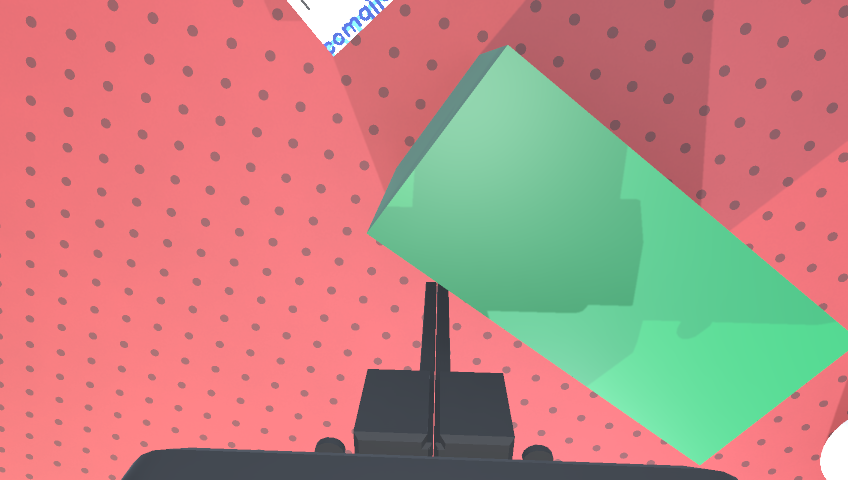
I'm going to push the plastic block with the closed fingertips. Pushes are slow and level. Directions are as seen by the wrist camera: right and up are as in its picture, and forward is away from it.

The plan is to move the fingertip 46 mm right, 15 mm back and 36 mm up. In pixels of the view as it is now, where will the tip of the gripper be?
(601, 192)

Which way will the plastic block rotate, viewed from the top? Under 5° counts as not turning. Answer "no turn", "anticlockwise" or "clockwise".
clockwise

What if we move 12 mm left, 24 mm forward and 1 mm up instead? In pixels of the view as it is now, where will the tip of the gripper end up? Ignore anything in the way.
(400, 300)

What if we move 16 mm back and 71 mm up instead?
(437, 64)

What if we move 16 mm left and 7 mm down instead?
(384, 335)

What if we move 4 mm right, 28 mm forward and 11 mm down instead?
(444, 332)

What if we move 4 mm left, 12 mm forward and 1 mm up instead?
(424, 303)
